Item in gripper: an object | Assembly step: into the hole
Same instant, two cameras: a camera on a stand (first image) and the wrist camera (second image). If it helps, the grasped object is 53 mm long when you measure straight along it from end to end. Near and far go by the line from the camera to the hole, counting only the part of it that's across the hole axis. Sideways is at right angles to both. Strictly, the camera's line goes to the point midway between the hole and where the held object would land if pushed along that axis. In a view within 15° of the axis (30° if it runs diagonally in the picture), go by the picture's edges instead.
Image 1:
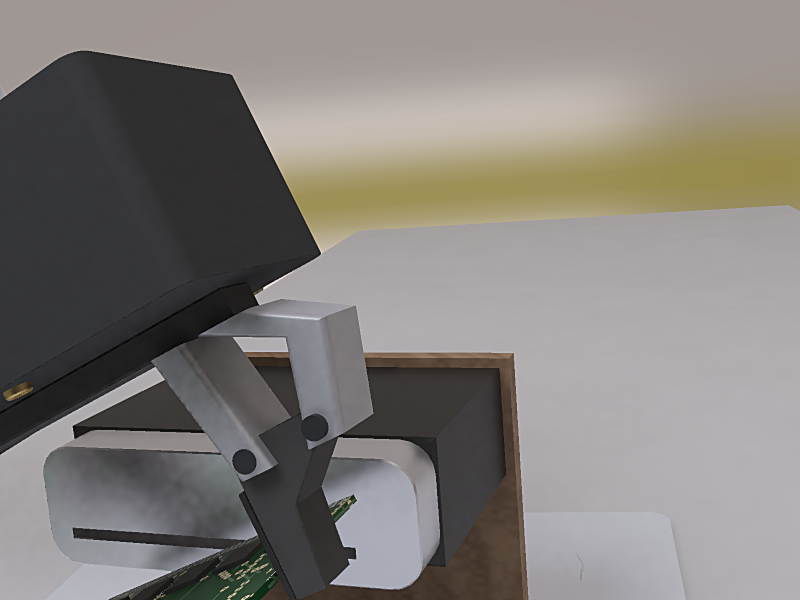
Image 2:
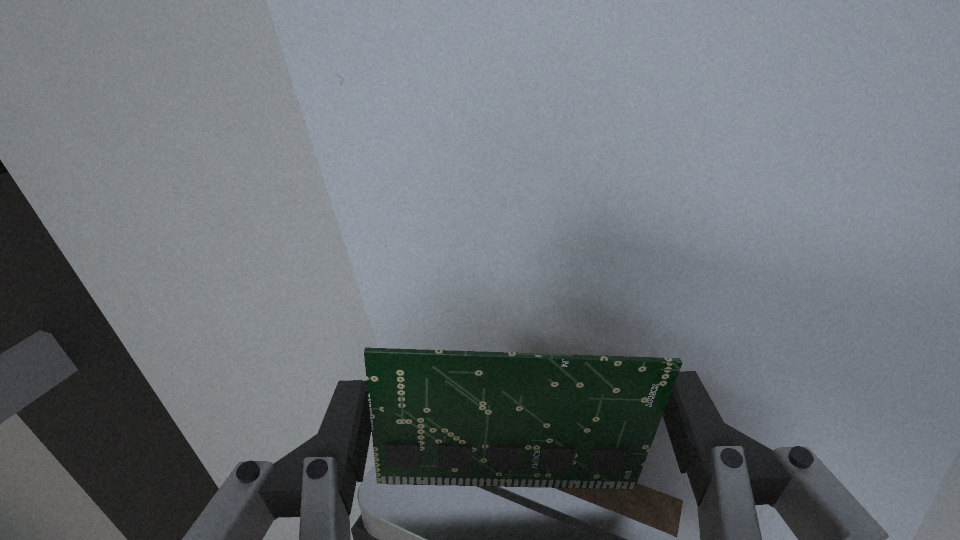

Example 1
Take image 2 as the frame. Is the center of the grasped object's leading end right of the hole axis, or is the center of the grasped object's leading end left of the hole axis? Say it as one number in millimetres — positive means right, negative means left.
-10.4
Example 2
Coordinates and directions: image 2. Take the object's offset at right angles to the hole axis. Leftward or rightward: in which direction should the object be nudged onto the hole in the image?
Rightward
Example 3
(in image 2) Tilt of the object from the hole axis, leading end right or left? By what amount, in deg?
Left, 3.0 degrees
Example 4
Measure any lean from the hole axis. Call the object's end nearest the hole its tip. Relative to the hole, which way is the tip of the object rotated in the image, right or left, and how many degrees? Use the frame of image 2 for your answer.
Left, 3.0 degrees
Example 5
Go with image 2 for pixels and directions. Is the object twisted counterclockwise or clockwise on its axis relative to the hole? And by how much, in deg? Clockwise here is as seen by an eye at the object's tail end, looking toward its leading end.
Counterclockwise, 25.0 degrees
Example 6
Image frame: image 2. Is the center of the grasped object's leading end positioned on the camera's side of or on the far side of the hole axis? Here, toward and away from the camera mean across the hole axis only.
Far side
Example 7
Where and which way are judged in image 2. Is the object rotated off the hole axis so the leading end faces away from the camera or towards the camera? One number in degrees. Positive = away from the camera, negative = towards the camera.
-1.4
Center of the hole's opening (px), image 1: (207, 542)
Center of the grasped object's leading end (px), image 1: (225, 552)
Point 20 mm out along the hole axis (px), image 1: (162, 579)
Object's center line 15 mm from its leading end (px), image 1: (189, 584)
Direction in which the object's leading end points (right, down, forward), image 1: [0.36, -0.23, 0.90]
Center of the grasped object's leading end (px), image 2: (506, 484)
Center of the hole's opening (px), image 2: (540, 508)
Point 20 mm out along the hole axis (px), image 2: (545, 469)
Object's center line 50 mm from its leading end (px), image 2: (524, 362)
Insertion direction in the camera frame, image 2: [-0.01, 0.81, 0.59]
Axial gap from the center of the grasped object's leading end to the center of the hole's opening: 9.2 mm
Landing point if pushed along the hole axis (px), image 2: (506, 502)
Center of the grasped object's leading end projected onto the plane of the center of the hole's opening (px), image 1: (244, 536)
